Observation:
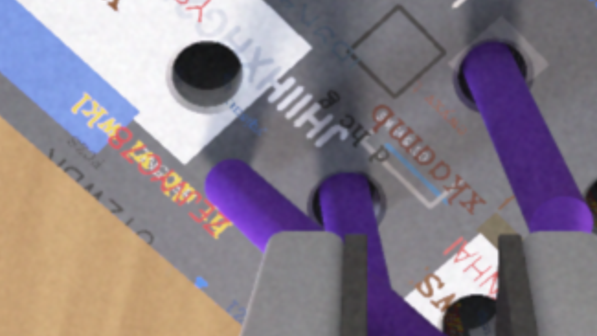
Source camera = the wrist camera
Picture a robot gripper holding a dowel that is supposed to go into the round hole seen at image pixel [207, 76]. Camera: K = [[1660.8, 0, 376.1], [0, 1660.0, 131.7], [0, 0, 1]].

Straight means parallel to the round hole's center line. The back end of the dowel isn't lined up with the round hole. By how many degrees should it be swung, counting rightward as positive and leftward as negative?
-20°
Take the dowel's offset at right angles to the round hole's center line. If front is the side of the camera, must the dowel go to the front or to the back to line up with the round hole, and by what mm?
To the front, 10.4 mm.
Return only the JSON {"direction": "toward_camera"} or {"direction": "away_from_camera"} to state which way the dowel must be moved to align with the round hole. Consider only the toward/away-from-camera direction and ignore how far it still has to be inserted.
{"direction": "toward_camera"}
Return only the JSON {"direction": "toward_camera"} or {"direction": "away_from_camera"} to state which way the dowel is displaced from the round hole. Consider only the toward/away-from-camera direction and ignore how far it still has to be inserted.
{"direction": "away_from_camera"}
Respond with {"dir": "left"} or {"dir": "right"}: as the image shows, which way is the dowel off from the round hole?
{"dir": "right"}
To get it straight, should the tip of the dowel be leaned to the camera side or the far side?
Lean it 4° to the camera side.
